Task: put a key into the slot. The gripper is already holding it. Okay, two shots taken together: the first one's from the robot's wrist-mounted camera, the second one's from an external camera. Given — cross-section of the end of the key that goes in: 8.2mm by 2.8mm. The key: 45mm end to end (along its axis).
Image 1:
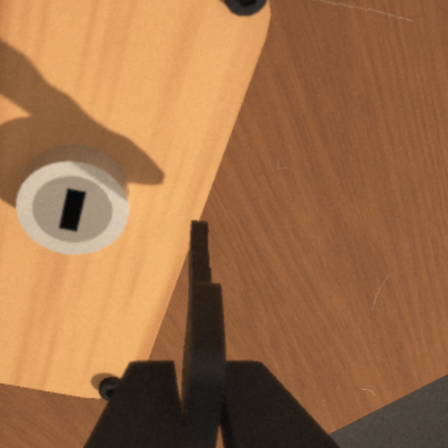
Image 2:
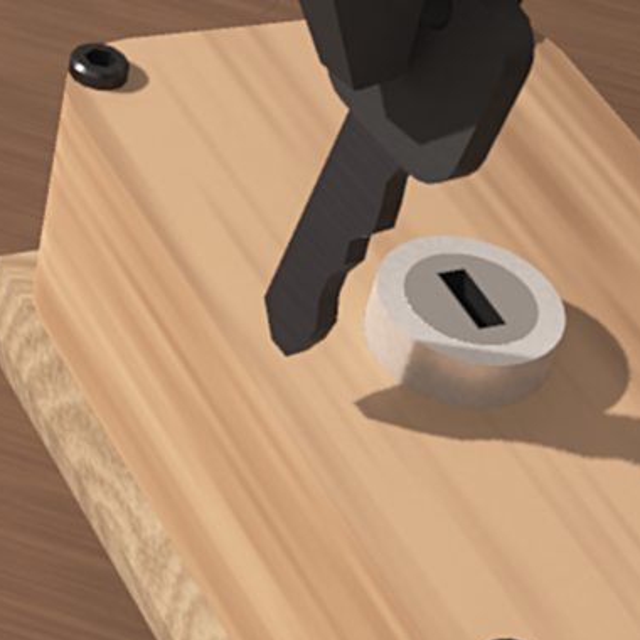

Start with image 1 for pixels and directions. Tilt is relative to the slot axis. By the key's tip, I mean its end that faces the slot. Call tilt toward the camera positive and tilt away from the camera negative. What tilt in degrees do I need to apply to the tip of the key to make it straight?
+6°

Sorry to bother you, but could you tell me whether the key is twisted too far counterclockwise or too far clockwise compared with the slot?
Counterclockwise

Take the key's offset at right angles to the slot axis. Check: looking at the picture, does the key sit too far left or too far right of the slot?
Too far right

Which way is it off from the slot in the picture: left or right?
Right

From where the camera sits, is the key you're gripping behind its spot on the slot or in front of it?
Behind

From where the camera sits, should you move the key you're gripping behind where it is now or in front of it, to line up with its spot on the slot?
In front

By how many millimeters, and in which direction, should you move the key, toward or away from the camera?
4 mm toward the camera

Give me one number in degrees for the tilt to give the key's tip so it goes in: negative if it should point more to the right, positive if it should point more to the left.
+5°

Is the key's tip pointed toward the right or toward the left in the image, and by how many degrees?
Toward the right, 5°

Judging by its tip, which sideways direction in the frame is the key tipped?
Right
